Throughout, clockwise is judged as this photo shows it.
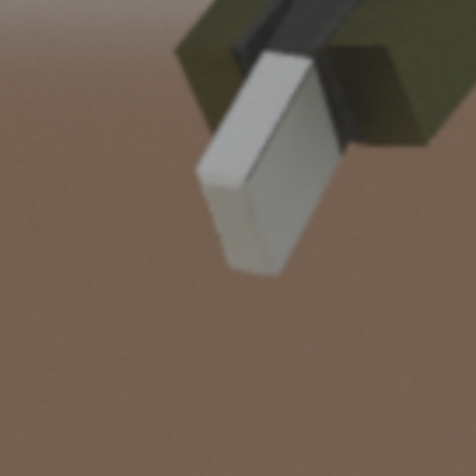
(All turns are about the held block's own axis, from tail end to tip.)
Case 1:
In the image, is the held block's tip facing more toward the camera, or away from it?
Toward
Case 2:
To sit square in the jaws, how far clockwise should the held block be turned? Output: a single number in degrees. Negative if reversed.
-13
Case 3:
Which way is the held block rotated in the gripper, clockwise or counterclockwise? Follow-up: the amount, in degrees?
Clockwise, 13°
